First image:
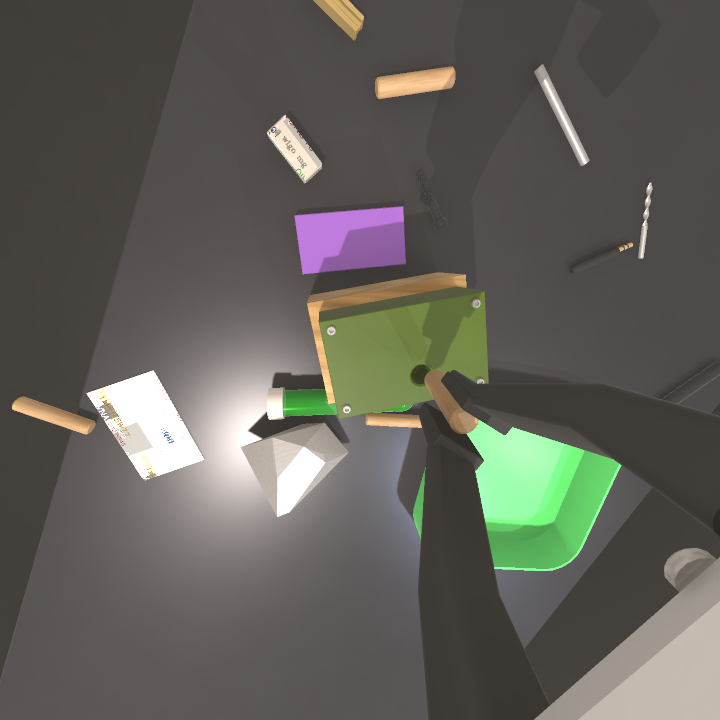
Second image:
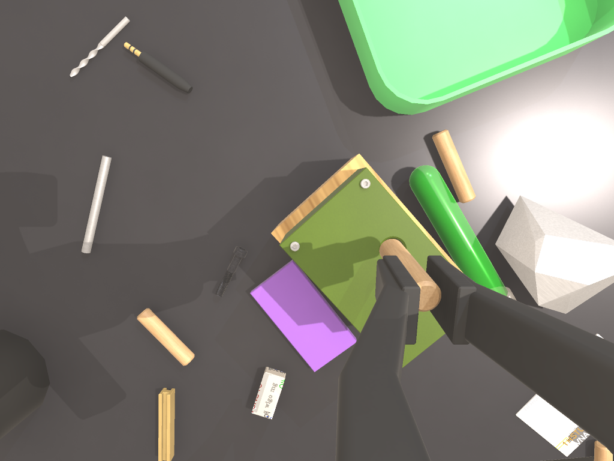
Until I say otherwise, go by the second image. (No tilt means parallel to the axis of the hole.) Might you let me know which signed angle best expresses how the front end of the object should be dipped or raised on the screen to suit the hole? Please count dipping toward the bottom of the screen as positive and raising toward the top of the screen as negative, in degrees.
+7°

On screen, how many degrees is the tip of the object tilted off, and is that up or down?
7°, up

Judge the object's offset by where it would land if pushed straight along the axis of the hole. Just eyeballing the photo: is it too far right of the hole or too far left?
It's too far left.

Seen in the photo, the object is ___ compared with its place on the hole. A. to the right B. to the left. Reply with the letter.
B

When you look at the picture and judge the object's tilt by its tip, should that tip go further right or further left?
The tip should go further right.

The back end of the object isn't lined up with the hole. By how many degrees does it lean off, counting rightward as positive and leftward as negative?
+2°

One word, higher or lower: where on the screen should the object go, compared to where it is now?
lower
